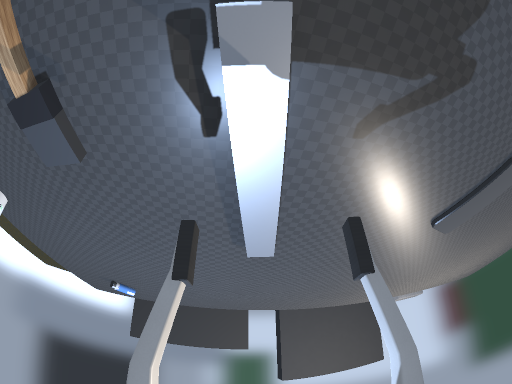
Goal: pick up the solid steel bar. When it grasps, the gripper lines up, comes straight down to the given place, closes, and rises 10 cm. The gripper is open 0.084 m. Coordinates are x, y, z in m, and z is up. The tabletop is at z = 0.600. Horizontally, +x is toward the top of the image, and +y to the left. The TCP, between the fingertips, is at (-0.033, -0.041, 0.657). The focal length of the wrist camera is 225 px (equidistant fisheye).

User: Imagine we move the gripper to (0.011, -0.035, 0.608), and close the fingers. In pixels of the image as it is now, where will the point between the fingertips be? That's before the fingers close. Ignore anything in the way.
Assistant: (260, 105)

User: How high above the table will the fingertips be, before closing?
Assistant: 0.008 m

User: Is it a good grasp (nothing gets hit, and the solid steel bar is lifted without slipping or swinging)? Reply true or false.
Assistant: false

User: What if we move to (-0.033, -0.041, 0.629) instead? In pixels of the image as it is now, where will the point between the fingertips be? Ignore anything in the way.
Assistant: (270, 185)

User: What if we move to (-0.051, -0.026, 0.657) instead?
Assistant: (246, 239)

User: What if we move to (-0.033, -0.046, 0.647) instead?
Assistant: (280, 209)

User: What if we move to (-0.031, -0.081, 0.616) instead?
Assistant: (328, 169)

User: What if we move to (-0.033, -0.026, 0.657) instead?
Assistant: (247, 225)

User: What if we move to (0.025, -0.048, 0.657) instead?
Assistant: (303, 138)

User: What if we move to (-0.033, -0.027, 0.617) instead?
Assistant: (248, 172)
